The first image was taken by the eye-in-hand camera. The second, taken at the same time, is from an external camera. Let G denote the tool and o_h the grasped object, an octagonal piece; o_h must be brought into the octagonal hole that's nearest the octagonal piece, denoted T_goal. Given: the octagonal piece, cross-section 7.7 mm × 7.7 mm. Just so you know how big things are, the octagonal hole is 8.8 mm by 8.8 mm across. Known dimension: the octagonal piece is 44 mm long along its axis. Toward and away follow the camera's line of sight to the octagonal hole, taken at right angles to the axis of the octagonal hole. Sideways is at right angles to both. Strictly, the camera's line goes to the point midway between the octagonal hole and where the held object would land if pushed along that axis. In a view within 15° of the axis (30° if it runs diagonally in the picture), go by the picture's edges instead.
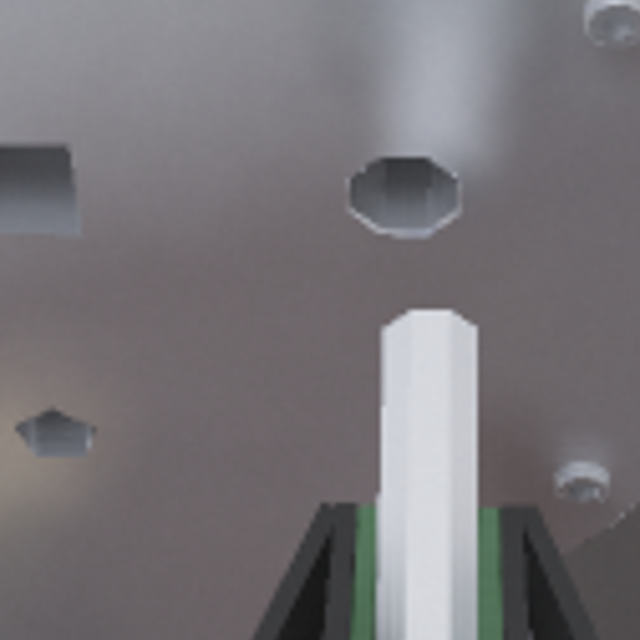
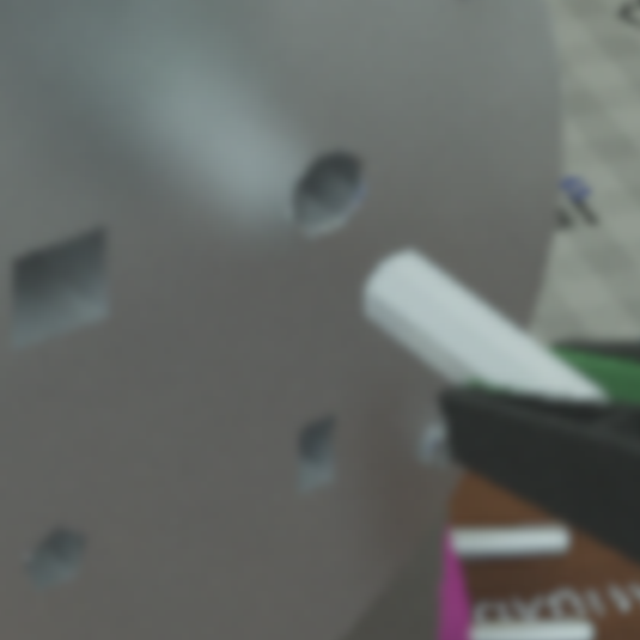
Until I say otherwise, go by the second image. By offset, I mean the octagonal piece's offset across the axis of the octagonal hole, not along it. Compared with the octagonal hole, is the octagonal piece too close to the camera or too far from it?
Too far
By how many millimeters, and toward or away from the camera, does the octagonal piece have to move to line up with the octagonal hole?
7 mm toward the camera.
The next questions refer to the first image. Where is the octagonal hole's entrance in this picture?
(404, 196)
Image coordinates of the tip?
(431, 341)
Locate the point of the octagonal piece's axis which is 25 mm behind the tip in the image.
(427, 589)
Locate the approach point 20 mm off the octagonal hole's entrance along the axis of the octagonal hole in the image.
(395, 384)
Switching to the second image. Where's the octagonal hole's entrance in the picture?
(328, 191)
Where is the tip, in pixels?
(396, 288)
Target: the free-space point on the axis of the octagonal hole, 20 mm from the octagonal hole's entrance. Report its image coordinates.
(446, 283)
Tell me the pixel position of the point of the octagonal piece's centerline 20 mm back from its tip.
(519, 381)
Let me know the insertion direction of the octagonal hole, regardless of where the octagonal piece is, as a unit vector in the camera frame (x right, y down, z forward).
[-0.60, -0.38, 0.70]
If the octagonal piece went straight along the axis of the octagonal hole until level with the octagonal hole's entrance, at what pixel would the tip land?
(344, 247)
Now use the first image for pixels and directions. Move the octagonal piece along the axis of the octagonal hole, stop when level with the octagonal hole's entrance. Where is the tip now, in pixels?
(433, 259)
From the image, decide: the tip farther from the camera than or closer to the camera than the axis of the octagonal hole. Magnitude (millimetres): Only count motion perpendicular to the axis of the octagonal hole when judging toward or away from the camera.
farther, 8 mm
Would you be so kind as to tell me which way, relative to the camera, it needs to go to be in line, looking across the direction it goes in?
Toward the camera
